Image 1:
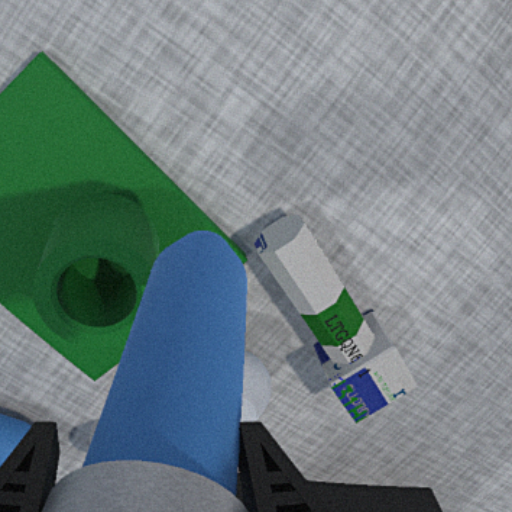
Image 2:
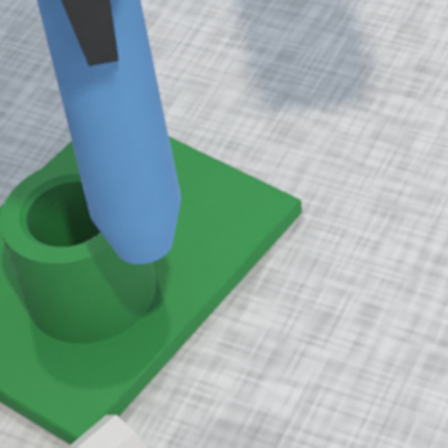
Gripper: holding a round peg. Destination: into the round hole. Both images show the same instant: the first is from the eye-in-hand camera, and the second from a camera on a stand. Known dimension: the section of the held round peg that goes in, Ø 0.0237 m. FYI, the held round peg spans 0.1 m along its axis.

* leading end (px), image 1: (203, 255)
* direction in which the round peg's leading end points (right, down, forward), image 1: [0.16, -0.28, 0.95]
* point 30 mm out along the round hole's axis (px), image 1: (87, 355)
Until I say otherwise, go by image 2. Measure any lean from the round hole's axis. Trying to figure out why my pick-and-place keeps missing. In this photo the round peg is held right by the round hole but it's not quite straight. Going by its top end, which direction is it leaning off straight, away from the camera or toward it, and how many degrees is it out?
Away from the camera, 9°
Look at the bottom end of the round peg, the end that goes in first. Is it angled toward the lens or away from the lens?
toward
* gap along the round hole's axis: 13.3 mm
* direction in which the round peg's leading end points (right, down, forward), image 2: [0.08, 0.82, 0.57]
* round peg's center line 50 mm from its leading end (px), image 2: (110, 91)
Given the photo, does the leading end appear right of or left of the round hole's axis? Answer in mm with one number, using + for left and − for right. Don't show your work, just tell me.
-17.3
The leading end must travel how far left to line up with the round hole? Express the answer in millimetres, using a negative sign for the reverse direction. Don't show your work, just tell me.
17.3
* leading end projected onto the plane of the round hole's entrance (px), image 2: (152, 276)
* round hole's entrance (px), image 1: (96, 296)
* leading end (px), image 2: (144, 245)
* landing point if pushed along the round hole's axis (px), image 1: (199, 234)
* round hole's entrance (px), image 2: (68, 210)
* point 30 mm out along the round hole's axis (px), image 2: (47, 136)
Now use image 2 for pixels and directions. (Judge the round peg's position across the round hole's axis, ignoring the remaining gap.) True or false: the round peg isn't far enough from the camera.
True
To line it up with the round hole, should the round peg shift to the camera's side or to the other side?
the other side
